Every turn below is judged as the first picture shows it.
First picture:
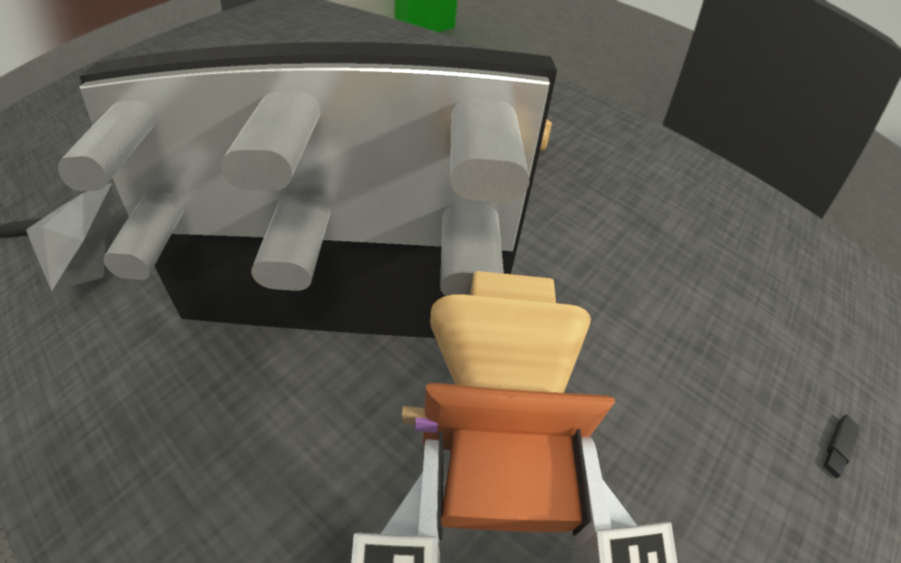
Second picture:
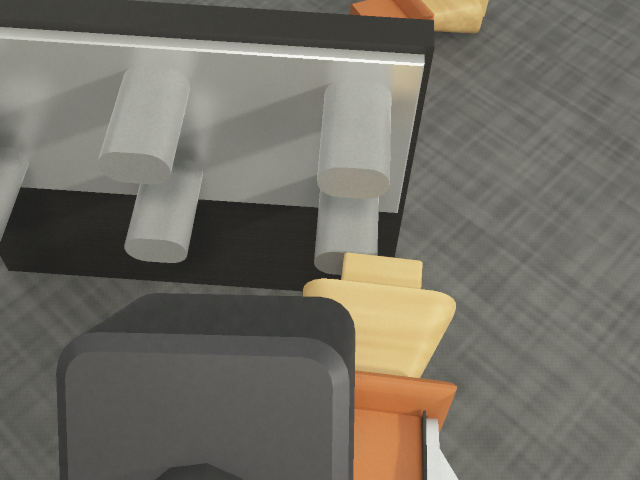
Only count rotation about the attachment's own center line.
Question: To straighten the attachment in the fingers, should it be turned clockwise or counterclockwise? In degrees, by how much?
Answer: Counterclockwise, 4°

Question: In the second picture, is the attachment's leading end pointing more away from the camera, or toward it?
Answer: Away

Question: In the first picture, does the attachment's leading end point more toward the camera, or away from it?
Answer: Away
